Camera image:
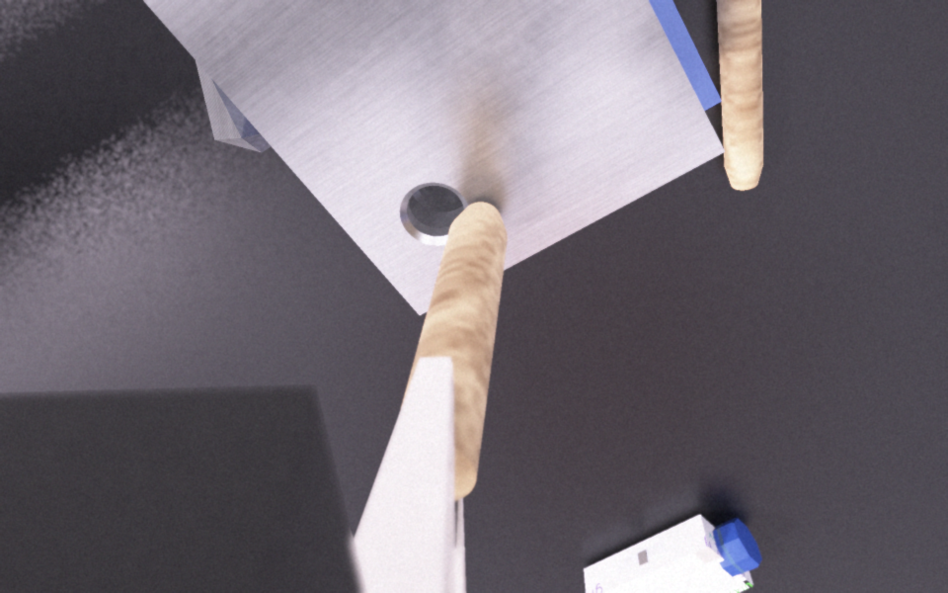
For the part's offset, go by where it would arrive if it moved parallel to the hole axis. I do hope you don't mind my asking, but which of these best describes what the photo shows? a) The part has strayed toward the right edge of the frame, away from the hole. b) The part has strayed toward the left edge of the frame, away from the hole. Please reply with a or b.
a

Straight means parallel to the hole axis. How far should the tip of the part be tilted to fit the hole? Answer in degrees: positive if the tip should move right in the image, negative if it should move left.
-3°

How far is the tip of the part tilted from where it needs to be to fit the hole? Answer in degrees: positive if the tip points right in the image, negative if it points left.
+3°

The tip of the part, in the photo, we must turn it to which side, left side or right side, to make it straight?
left
